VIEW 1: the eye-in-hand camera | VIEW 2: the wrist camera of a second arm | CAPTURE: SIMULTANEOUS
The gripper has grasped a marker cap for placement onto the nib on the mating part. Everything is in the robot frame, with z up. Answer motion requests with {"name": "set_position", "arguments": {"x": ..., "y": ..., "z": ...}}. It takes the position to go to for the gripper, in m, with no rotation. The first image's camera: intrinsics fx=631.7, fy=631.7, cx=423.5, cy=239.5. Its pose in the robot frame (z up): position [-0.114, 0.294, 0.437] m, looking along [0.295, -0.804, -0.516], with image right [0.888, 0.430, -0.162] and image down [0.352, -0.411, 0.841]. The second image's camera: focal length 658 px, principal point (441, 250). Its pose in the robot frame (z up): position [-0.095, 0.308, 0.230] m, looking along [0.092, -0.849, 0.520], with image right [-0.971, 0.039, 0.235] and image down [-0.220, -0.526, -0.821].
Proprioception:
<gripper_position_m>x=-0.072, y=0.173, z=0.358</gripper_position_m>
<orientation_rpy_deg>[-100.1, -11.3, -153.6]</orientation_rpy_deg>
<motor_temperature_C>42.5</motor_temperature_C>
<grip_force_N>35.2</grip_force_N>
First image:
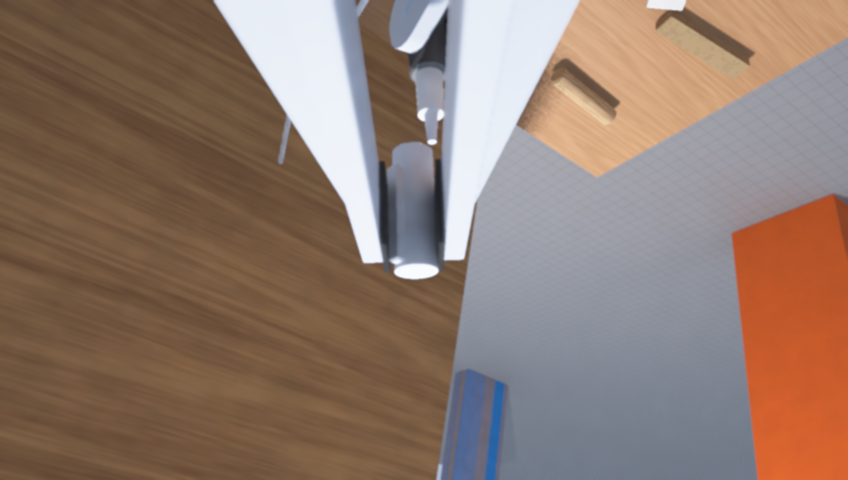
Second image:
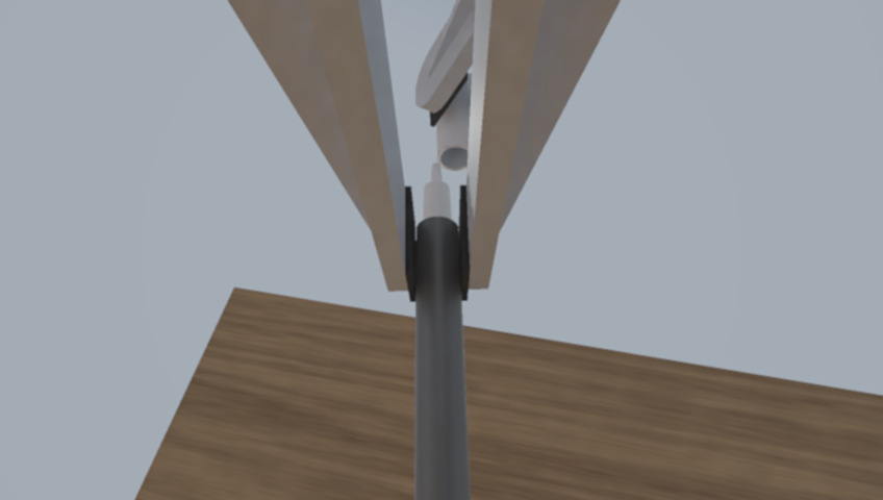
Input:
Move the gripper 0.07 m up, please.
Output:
{"name": "set_position", "arguments": {"x": -0.072, "y": 0.173, "z": 0.428}}
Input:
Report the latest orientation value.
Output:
[-100.1, -11.3, -153.6]
